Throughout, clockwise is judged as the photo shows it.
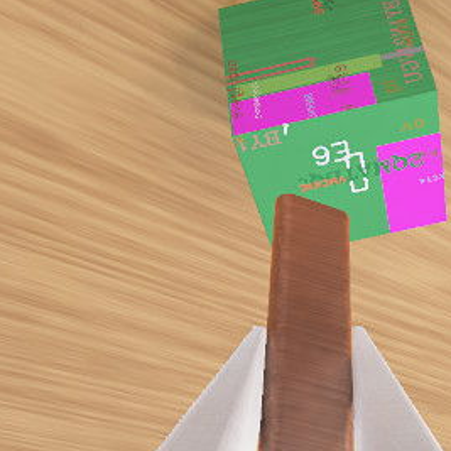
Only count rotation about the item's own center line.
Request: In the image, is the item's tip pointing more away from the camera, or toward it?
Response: Away
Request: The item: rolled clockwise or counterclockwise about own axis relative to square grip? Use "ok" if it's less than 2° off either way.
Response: Clockwise
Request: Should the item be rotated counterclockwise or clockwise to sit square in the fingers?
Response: Counterclockwise
